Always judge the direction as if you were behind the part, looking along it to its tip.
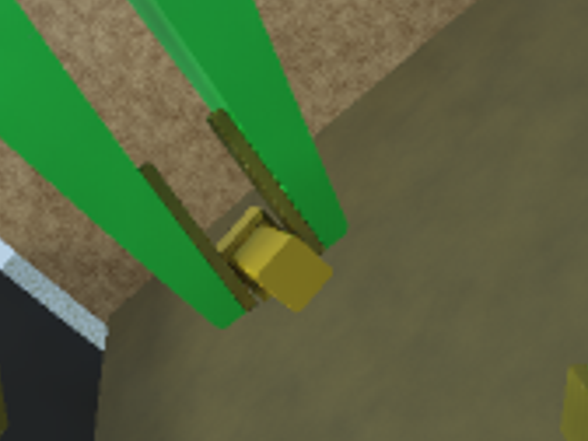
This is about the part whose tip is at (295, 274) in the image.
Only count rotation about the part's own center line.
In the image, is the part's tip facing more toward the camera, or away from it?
Toward
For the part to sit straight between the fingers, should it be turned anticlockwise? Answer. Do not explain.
Yes
